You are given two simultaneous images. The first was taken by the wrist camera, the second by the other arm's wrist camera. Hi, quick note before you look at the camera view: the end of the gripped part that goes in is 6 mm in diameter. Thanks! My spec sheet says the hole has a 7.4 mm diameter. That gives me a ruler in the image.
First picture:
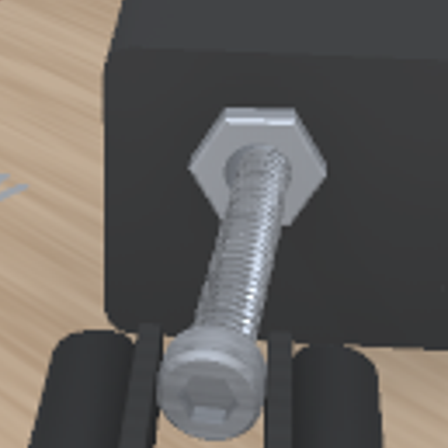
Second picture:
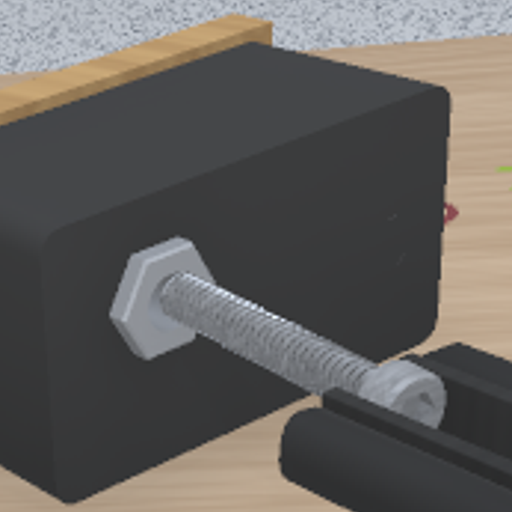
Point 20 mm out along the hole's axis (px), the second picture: (289, 351)
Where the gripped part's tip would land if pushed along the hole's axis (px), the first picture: (265, 166)
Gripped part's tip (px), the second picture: (178, 294)
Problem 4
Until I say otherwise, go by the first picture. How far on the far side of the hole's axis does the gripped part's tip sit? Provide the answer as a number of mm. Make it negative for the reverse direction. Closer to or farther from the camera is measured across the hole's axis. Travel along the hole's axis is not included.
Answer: -0.9
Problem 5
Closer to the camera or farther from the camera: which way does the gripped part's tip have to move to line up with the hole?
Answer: Farther
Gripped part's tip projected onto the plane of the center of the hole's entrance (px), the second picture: (176, 293)
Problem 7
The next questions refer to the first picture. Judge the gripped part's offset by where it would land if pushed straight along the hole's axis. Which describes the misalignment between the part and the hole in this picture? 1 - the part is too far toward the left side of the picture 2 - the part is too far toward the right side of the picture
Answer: 2
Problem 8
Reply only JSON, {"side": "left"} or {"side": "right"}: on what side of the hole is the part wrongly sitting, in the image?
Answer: {"side": "right"}
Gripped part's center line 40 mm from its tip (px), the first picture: (210, 391)
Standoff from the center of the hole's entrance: 0.4 mm
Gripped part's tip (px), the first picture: (265, 168)
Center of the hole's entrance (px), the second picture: (171, 302)
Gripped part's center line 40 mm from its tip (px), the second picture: (407, 411)
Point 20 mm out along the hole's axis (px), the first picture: (253, 273)
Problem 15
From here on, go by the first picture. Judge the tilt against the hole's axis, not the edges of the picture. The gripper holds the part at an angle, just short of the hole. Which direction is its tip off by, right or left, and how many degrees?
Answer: Right, 6 degrees
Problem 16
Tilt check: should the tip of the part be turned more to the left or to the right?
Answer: left
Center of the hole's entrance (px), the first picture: (257, 173)
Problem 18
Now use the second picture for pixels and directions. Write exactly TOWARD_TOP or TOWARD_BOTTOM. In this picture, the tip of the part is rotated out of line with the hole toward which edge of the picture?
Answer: TOWARD_TOP
